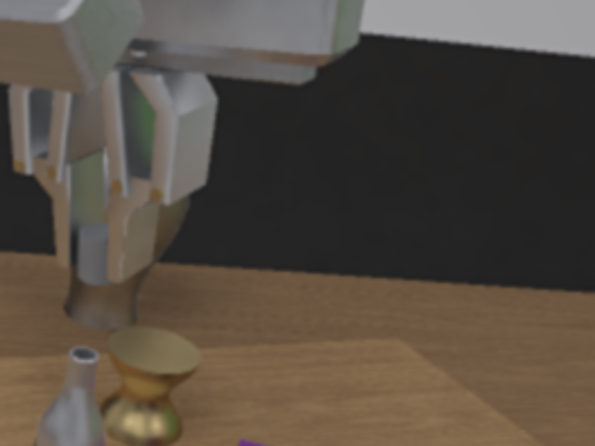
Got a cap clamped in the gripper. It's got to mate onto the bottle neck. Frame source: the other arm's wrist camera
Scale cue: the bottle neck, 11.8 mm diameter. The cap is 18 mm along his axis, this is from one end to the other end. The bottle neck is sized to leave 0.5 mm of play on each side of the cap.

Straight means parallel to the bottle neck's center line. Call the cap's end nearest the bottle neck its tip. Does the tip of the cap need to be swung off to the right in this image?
No.
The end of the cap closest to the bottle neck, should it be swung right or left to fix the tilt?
It should be swung left.
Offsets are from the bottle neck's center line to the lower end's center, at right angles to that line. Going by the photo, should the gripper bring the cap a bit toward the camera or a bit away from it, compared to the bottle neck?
A bit away from the camera, 4.2 mm.
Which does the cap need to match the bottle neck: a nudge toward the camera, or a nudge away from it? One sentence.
It needs a nudge away from the camera.
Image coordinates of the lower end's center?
(100, 275)
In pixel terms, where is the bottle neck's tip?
(84, 354)
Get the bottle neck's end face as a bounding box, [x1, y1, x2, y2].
[69, 346, 98, 361]
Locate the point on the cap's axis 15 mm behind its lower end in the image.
(101, 238)
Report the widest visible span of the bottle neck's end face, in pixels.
30 px
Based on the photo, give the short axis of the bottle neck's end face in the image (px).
14 px
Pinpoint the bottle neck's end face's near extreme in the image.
(83, 361)
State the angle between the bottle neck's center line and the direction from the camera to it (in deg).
61 deg
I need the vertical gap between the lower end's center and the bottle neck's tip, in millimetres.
36.5 mm
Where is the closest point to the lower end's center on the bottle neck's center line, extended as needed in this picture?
(98, 270)
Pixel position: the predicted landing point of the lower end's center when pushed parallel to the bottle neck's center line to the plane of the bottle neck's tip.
(86, 359)
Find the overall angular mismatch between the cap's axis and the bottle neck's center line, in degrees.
8 deg
